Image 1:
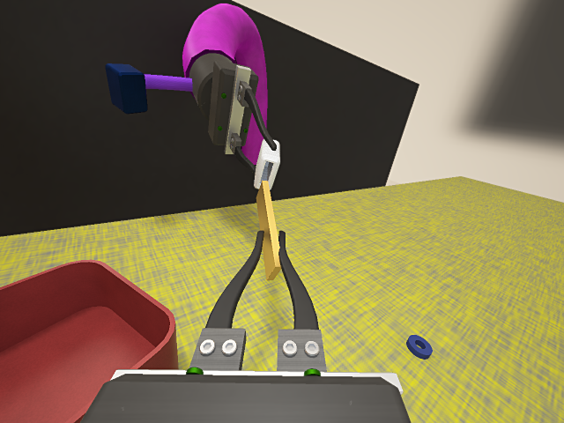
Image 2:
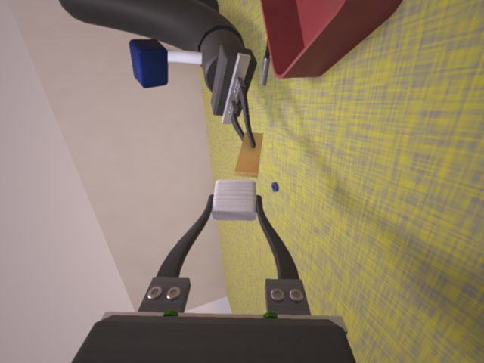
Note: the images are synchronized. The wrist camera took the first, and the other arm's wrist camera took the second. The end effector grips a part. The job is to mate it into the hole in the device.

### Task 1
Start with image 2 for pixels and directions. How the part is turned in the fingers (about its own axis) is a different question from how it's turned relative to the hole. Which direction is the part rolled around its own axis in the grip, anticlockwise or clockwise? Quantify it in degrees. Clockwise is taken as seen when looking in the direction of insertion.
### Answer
Clockwise, 18°

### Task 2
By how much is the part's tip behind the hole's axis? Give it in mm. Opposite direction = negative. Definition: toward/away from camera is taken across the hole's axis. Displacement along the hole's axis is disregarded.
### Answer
-1.3

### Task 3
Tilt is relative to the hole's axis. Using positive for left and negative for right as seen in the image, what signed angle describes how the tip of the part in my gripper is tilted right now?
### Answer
7°

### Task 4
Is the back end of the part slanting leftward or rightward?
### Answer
It slants rightward.

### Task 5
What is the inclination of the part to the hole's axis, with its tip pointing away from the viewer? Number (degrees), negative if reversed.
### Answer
-11

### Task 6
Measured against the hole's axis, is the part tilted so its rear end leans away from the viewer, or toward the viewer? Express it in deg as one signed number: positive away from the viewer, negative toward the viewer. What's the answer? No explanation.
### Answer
+11
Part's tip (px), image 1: (261, 189)
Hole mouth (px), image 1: (266, 174)
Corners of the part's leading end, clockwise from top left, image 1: (262, 180), (268, 180), (261, 198), (256, 197)
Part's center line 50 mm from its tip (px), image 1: (270, 246)
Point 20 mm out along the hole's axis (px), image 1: (265, 189)
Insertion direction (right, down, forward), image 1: [-0.03, -0.69, 0.72]
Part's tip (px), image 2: (246, 175)
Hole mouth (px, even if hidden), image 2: (234, 183)
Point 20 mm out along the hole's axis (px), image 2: (235, 164)
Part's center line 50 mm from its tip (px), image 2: (252, 143)
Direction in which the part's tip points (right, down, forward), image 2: [-0.14, 0.67, -0.73]
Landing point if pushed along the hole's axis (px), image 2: (245, 182)
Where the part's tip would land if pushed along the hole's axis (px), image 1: (262, 183)

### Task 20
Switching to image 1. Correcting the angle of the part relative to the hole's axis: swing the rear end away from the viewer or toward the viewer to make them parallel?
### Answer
Toward

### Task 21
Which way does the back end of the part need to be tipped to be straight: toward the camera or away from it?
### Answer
The back end needs to be tipped toward the camera.
